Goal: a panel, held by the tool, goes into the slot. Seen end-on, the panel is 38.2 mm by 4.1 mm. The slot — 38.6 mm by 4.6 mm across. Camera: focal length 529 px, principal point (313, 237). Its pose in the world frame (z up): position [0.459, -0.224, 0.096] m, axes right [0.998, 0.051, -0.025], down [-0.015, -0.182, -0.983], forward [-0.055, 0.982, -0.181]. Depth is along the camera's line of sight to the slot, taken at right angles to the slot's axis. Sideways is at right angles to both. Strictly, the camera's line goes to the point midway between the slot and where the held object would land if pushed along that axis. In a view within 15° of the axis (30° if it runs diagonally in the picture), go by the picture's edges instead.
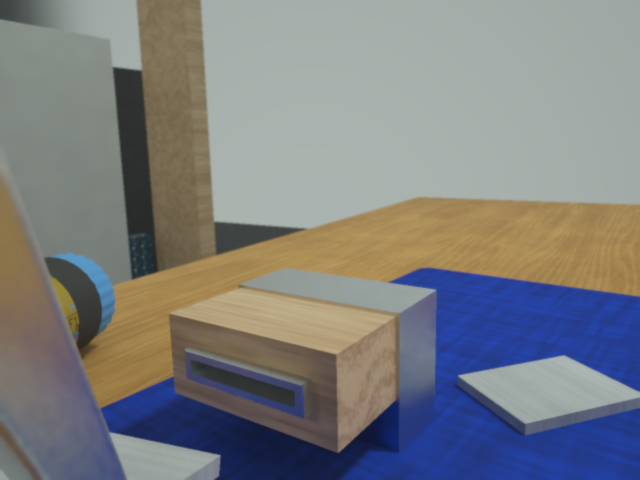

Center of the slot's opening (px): (239, 381)
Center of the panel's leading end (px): (142, 448)
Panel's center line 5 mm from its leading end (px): (127, 456)
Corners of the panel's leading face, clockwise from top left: (73, 424), (220, 455), (219, 475), (72, 442)
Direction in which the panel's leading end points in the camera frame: [0.32, 0.07, 0.94]
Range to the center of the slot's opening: 15.3 cm
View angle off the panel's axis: 39.5°
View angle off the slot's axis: 49.4°
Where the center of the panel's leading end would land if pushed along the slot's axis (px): (250, 385)
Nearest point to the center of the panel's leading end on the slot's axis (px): (130, 442)

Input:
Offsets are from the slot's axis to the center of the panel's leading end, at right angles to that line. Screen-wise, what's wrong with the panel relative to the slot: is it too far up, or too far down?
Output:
It's too far down on the screen.

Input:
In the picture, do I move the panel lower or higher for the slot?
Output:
Move it higher in the picture.

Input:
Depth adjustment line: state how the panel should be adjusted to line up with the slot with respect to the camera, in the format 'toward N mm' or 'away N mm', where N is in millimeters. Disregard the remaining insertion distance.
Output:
away 3.5 mm

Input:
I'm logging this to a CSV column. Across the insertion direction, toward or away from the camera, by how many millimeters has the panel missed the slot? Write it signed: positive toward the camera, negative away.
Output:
3.5

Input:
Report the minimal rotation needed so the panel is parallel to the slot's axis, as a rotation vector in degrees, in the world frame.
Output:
[12, -8, -15]

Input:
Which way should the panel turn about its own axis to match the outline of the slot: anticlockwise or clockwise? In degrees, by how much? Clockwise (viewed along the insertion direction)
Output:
Clockwise, 1.1°

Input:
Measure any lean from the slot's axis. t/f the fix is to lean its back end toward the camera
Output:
false

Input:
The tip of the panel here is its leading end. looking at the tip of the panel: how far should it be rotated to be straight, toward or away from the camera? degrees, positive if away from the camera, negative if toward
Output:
-20.9°

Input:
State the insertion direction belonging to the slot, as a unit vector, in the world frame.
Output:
[0.53, 0.85, 0.00]

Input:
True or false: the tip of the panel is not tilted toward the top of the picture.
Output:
True

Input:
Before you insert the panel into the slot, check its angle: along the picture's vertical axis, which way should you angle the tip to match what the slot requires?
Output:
Up
